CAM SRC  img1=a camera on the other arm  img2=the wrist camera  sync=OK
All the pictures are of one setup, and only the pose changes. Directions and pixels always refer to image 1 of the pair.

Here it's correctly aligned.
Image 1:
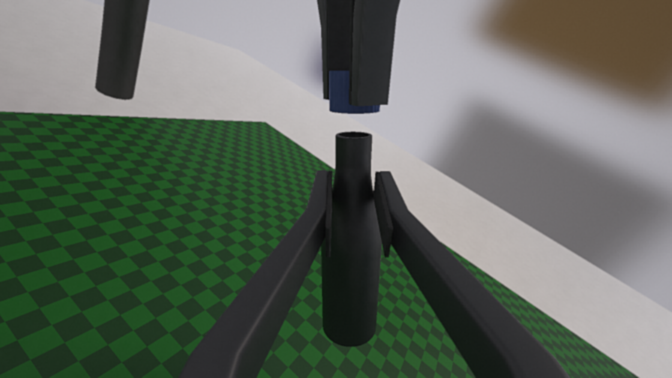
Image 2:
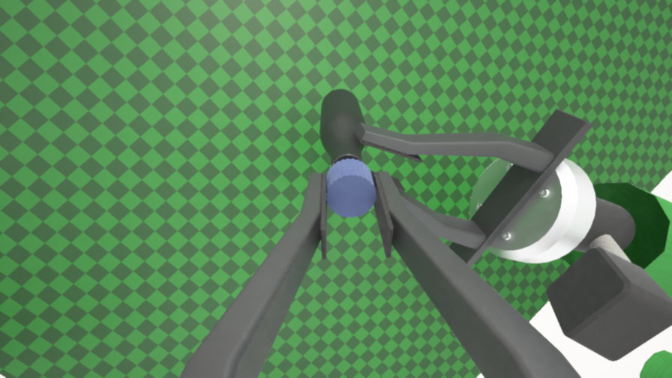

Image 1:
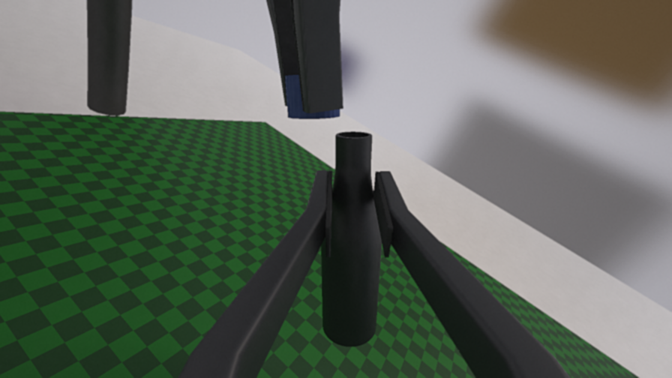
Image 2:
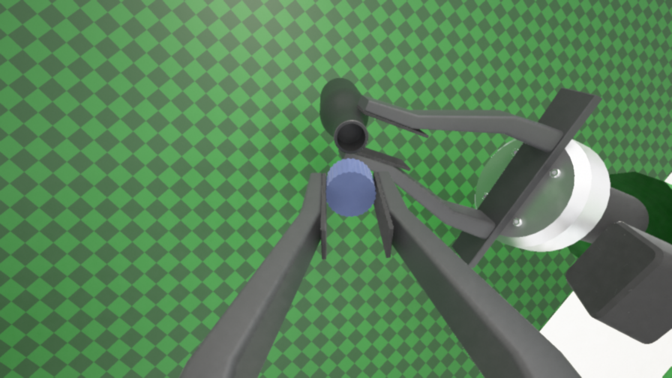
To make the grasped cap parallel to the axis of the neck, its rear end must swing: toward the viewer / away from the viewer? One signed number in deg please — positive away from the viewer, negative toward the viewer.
-3
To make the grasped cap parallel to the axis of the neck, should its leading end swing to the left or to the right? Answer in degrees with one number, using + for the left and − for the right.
1
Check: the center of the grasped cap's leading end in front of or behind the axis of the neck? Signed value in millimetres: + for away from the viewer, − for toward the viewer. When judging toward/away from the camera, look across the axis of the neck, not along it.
-5.1
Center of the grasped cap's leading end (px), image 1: [314, 116]
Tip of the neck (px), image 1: [353, 134]

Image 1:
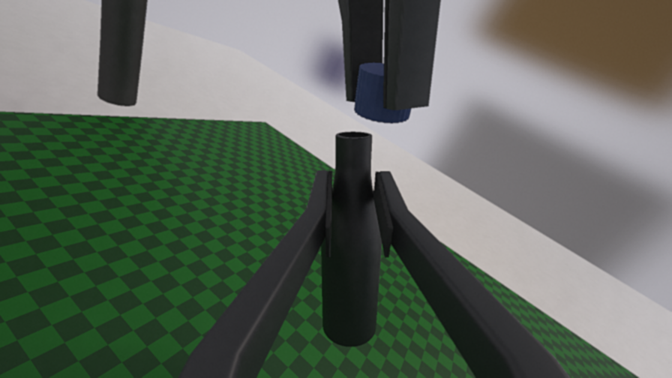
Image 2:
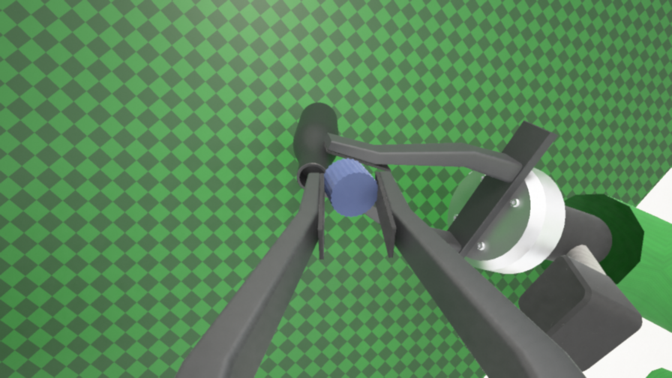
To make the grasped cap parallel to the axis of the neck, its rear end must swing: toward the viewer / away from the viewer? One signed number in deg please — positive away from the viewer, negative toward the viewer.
12
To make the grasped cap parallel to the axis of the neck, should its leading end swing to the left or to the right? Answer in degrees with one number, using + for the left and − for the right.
-7
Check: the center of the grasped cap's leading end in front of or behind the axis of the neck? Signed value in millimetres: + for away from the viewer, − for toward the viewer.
-10.9
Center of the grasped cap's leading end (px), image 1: [381, 112]
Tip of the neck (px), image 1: [353, 134]

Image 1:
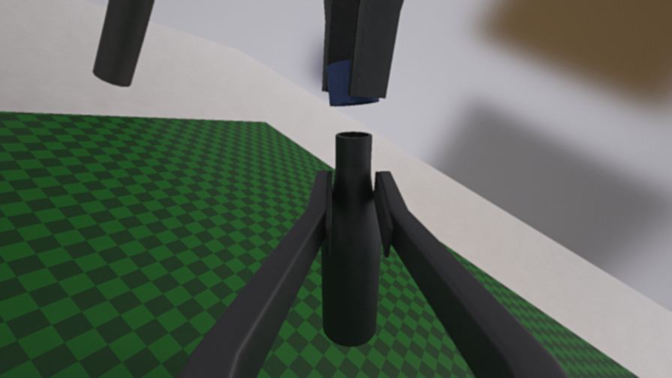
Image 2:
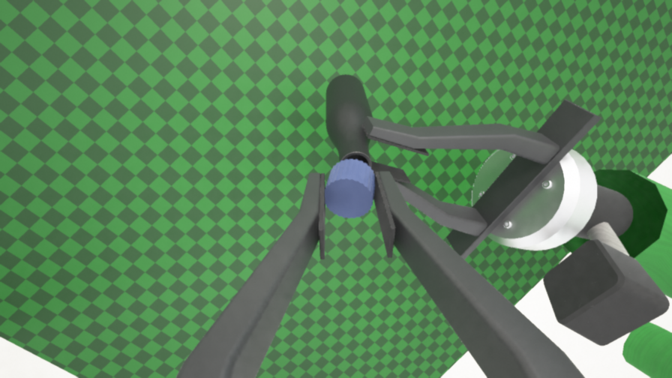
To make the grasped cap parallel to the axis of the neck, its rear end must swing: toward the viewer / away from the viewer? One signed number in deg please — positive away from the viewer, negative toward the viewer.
-10
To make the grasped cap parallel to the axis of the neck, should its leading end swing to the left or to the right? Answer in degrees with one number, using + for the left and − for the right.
5
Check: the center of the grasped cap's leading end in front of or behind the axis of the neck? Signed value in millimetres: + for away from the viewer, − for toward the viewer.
2.5
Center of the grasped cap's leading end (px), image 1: [354, 103]
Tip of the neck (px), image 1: [353, 134]

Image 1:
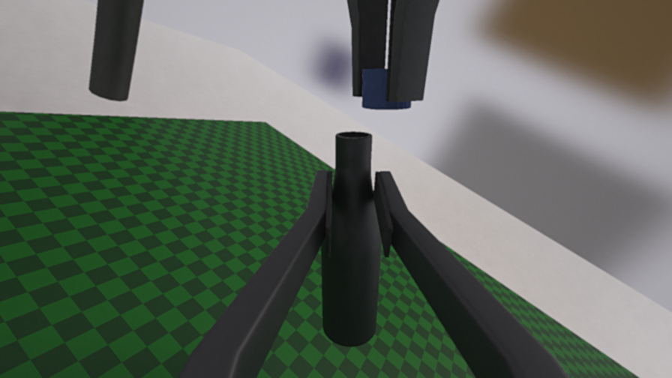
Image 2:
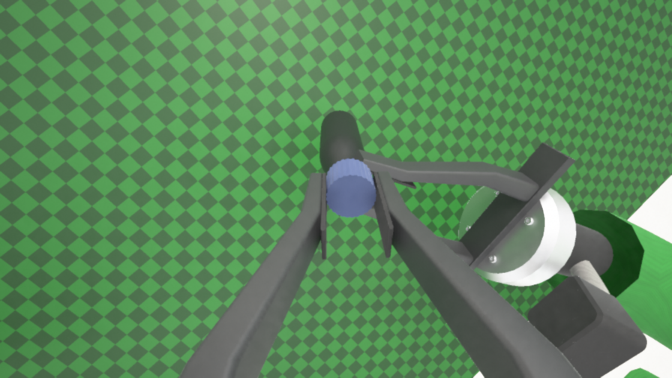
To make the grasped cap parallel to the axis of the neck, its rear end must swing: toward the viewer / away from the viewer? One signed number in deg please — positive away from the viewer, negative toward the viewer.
0
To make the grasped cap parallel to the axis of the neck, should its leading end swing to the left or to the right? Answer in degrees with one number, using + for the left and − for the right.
1
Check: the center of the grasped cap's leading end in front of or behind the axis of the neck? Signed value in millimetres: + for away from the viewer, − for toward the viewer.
6.9
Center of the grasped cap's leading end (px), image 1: [386, 107]
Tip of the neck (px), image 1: [353, 134]
